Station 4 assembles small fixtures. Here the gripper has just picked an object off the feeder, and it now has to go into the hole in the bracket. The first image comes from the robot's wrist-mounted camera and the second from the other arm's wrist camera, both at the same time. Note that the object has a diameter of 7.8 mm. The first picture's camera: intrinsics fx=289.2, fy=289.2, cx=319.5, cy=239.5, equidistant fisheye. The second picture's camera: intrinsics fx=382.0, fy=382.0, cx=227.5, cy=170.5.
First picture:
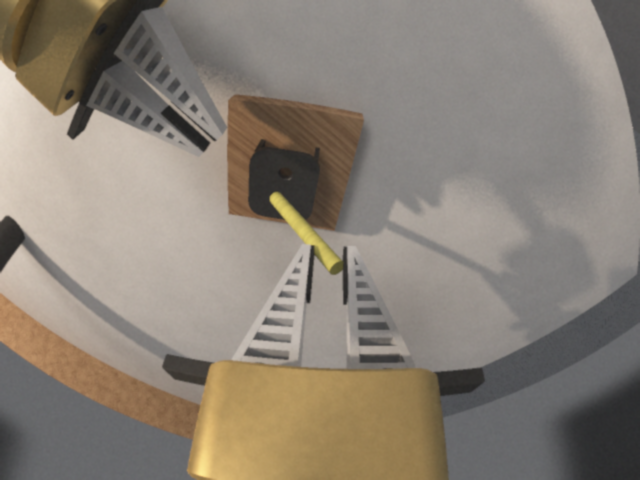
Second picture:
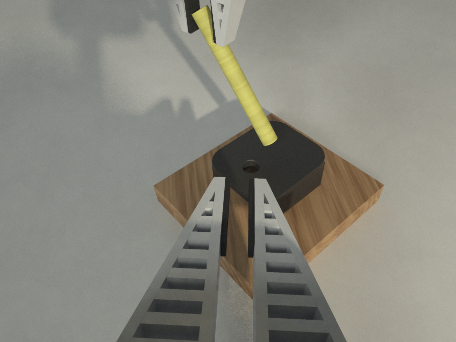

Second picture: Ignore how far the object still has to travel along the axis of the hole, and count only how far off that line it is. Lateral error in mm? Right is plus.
9.2 mm
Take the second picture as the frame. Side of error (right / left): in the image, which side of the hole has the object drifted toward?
Right
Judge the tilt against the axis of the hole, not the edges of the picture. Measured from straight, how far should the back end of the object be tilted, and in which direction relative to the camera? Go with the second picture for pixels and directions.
18.6°, toward the camera
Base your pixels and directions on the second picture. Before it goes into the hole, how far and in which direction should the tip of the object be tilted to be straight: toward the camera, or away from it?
18.6° away from the camera
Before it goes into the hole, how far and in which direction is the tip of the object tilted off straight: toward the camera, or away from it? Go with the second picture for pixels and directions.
18.6° toward the camera
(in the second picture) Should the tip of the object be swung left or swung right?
It should be swung left.
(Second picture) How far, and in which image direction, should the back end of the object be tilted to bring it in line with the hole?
27.9° to the right
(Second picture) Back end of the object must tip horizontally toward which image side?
Right
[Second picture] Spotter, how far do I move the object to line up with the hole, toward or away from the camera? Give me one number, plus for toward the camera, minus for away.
+5.0 mm
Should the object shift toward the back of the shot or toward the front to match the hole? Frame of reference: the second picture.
Toward the front
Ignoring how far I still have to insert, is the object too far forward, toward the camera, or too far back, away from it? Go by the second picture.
It's too far back.
